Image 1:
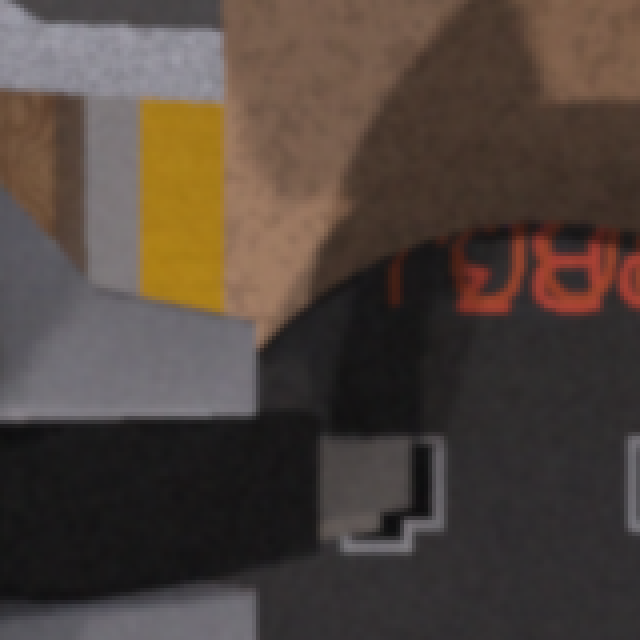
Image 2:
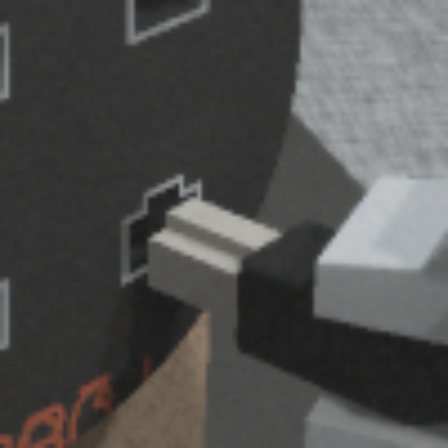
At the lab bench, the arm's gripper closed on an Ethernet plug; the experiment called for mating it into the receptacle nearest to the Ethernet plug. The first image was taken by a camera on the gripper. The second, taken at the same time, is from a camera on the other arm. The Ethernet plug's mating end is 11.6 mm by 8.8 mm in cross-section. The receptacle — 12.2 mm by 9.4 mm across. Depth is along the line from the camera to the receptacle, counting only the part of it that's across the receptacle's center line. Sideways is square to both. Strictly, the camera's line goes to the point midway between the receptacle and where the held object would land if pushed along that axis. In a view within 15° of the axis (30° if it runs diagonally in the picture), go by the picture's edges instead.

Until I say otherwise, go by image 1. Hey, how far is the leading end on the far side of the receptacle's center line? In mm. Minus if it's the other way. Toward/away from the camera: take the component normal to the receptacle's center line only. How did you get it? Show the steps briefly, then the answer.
Image 1: leading end at (358, 471), receptacle at (376, 482)
Image 2: leading end at (177, 243), receptacle at (161, 231)
Let g be the gap along the axis, d the offset away from image 1's camera, and s the offset downward in image 1
s ≈ -1.2 mm
In image 1 it looks 1.6 mm out along the axis: 0.53 g + 0.85 d + 0.01 s = 1.6
In image 2 it looks 2.4 mm out along the axis: 0.81 g + 0.43 d - 0.4 s = 2.4
Solving: g = 2.0 mm, d = 0.6 mm
Answer: 0.6
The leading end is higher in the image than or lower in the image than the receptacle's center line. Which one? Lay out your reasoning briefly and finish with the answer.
Leading end at (358, 471), receptacle at (376, 482)
Gap along the axis ≈ 2.1 mm
Pushed straight in, it lands at (370, 470)
Its miss has a component of 12.1 px toward the top of the picture
Scale that way ≈ 10.3 px/mm
Offset = 12.1 / 10.3 = 1.2 mm
Answer: higher
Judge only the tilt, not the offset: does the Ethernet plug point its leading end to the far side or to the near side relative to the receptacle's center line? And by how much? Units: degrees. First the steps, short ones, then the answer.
If it were straight, the Ethernet plug would be seen about 33° from end-on
It's seen about 35° from end-on
Its rear end leans 35 - 33 = 2° to the far side, so its leading end points to the near side
Answer: 2° to the near side
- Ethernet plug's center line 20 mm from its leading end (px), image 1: (212, 488)
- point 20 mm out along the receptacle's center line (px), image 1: (243, 497)
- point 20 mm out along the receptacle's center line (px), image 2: (283, 288)
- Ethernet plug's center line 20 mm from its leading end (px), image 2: (304, 297)
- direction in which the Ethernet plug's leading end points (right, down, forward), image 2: [-0.82, -0.24, 0.51]
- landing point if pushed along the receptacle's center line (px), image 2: (165, 237)
